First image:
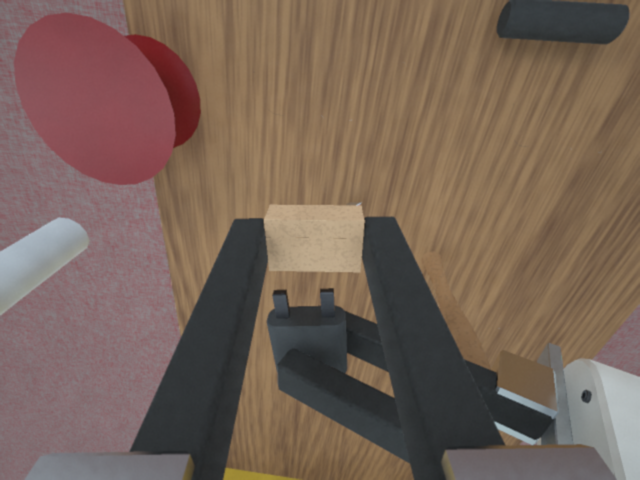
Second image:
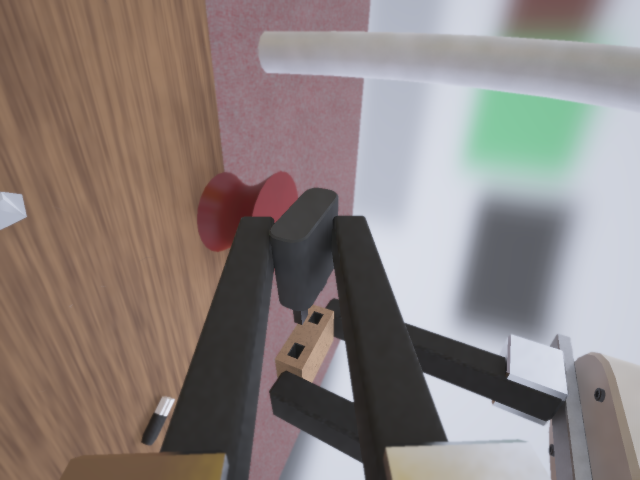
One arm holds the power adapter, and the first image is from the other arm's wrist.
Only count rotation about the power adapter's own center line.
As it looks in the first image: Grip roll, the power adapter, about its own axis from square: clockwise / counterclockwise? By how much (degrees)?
counterclockwise, 26°
